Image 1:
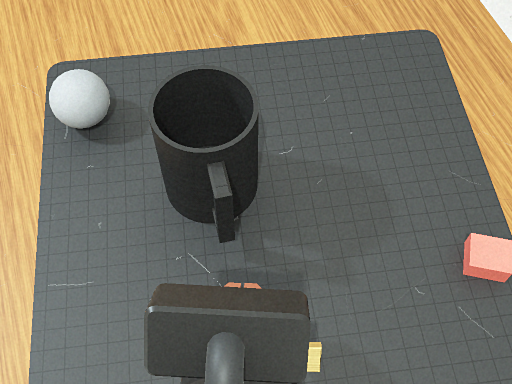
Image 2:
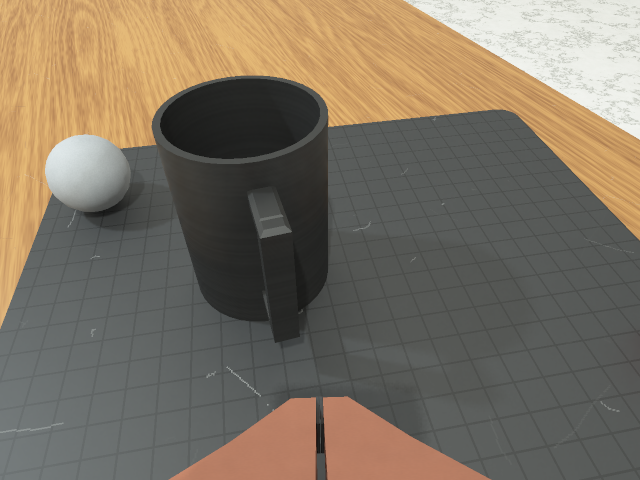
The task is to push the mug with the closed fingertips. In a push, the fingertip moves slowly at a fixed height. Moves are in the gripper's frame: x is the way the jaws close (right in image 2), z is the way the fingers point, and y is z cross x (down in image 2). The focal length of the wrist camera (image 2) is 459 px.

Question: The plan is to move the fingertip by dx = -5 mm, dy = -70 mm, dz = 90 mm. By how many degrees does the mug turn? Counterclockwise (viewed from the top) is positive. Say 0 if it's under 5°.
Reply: 23

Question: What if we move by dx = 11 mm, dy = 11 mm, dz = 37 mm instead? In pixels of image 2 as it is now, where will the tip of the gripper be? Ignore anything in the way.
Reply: (345, 390)

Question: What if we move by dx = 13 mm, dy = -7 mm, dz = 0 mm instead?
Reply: (358, 389)
